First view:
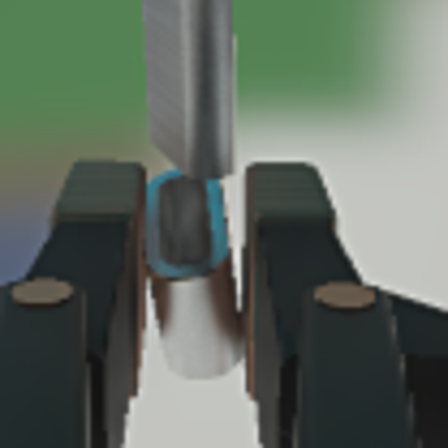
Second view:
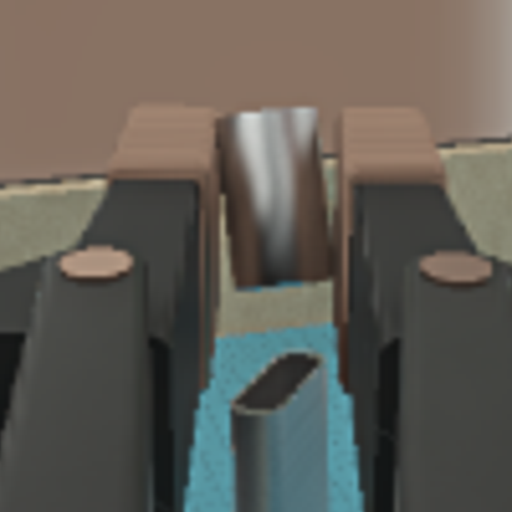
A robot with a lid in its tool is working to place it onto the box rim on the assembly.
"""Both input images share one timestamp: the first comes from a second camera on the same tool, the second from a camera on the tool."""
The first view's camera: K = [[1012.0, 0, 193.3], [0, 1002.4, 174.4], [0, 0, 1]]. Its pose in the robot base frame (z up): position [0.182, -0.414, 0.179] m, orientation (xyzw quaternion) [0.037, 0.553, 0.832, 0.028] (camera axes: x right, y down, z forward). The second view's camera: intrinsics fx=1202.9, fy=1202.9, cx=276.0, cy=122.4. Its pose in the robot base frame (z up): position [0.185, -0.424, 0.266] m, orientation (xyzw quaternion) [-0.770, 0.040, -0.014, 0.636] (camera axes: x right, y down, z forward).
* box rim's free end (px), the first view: (190, 153)
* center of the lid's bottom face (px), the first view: (184, 218)
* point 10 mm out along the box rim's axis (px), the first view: (193, 235)
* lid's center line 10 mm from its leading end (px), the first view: (195, 281)
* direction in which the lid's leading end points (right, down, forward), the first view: [-0.13, -0.79, -0.60]
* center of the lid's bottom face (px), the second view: (287, 279)
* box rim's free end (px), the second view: (279, 380)
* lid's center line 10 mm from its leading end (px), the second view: (275, 179)
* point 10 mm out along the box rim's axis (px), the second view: (276, 282)
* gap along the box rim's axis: 9 mm
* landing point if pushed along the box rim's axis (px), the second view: (290, 368)
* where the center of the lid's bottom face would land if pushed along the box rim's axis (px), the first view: (181, 143)
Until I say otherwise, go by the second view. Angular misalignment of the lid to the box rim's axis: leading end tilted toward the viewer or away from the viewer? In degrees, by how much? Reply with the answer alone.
toward, 14°
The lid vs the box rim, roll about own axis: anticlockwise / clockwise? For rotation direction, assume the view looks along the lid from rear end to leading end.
anticlockwise
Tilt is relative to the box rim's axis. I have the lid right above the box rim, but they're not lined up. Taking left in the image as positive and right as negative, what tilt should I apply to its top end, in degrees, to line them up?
-5°
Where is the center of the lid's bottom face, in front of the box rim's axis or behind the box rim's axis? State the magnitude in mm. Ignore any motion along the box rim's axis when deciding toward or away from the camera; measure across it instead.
behind, 3 mm
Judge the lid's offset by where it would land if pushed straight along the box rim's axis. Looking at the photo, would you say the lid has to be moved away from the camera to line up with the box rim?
No
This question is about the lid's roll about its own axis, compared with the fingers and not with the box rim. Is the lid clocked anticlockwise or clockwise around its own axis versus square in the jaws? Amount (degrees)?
clockwise, 4°
